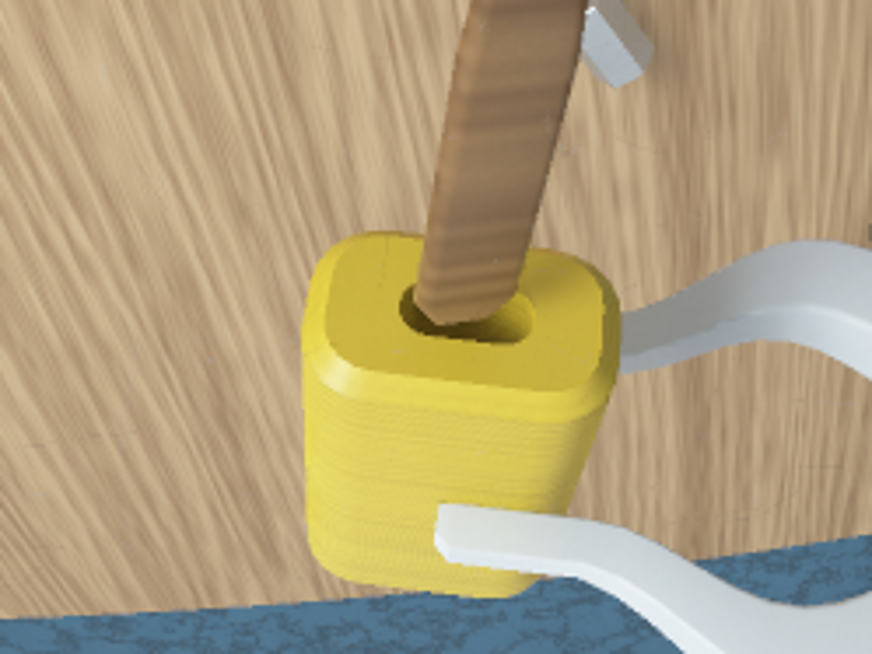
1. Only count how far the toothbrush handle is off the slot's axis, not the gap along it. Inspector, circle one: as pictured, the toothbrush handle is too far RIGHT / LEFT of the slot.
Left
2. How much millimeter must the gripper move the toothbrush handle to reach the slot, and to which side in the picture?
0.7 mm to the right
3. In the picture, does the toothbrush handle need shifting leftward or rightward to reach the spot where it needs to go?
It needs shifting rightward.
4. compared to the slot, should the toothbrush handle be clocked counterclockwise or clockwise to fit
clockwise
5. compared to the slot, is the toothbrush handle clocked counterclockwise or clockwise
counterclockwise
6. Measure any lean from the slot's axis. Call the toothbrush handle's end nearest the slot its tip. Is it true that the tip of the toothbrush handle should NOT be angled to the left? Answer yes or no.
yes
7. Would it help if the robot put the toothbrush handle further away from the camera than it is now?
Yes
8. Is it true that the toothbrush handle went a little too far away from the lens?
No
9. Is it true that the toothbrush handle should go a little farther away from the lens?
Yes
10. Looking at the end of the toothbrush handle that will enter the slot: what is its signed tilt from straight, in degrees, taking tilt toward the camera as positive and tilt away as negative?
3°
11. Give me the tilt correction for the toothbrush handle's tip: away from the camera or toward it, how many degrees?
Away from the camera, 3°
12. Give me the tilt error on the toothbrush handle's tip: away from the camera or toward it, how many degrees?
Toward the camera, 3°
